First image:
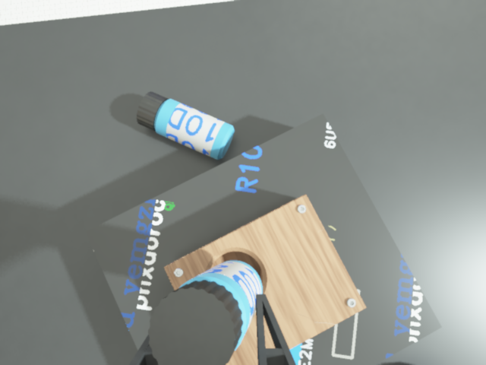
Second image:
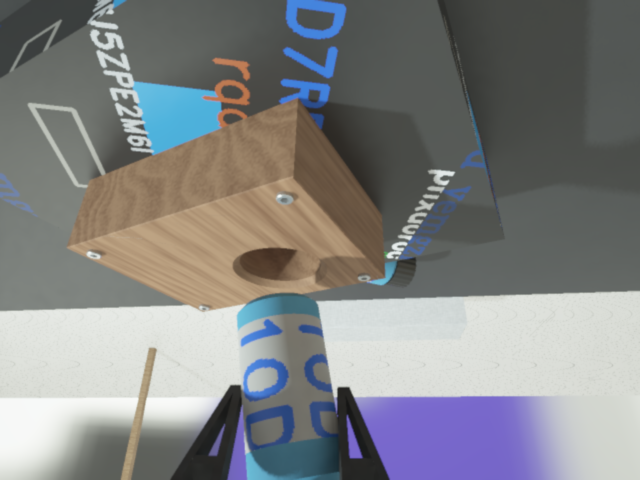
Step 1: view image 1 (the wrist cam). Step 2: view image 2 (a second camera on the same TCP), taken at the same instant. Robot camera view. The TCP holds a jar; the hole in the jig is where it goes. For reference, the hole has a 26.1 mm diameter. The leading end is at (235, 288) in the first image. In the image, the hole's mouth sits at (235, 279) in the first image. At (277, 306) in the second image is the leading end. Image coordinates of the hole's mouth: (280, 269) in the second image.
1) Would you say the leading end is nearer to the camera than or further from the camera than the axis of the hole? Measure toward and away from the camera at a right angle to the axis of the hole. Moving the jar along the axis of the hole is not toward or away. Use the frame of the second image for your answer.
nearer
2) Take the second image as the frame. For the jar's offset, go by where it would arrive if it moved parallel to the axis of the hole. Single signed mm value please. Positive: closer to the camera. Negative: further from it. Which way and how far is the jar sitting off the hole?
1.7
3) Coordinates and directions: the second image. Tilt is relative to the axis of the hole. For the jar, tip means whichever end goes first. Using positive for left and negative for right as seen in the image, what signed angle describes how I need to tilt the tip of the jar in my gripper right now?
-10°
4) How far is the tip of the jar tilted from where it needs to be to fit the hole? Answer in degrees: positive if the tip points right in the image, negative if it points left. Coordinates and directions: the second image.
-10°
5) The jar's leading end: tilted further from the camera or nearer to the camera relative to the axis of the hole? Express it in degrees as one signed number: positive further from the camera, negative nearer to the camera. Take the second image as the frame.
1
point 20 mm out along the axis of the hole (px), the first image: (235, 287)
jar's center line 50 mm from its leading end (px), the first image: (202, 322)
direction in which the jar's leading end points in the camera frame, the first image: [0.16, 0.12, 0.98]
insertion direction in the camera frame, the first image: [-0.01, 0.13, 0.99]
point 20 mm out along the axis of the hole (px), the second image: (276, 331)
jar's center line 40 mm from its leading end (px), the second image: (294, 452)
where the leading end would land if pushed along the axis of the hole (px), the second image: (280, 267)
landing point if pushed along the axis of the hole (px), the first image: (235, 283)
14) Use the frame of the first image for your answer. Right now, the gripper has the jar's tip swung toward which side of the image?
Right
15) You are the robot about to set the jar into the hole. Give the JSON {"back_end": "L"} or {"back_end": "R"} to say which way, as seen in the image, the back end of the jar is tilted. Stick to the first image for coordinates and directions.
{"back_end": "L"}
